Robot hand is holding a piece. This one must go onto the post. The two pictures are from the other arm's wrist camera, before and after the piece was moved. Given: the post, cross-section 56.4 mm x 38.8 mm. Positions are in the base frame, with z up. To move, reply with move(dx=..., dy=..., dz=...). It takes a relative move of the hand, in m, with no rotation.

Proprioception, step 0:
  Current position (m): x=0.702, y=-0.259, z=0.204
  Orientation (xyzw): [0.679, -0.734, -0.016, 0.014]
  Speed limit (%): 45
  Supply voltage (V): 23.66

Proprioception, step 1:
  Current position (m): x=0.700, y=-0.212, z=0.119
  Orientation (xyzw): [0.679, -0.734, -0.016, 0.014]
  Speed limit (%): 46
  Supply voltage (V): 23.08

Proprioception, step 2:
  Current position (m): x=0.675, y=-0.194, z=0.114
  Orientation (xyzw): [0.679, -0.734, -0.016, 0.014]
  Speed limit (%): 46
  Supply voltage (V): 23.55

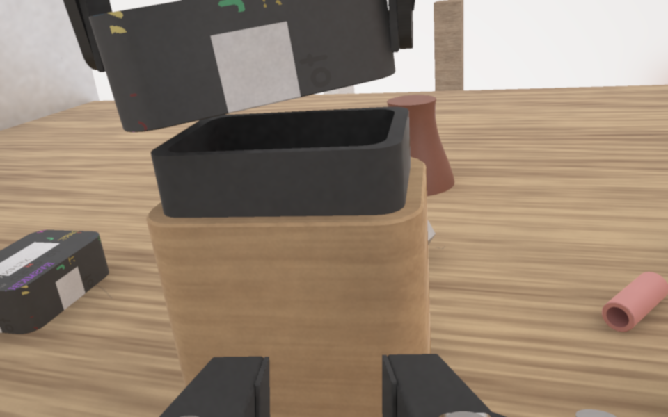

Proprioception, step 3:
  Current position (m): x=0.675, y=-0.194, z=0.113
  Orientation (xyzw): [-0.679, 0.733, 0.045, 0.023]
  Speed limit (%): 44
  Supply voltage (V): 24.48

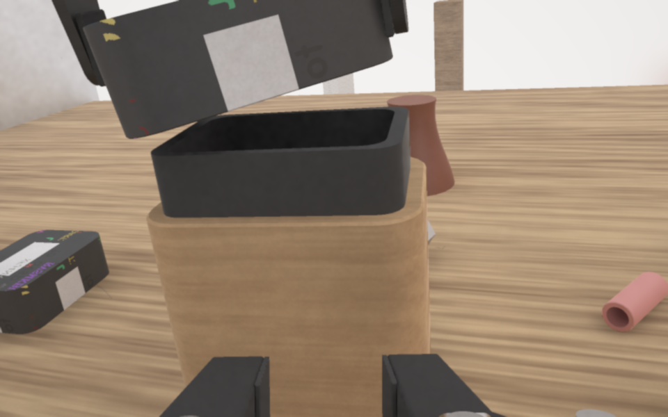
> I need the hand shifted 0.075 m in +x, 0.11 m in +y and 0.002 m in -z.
move(dx=0.075, dy=0.110, dz=-0.002)
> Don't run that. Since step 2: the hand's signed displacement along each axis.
x=0.000, y=0.000, z=-0.001
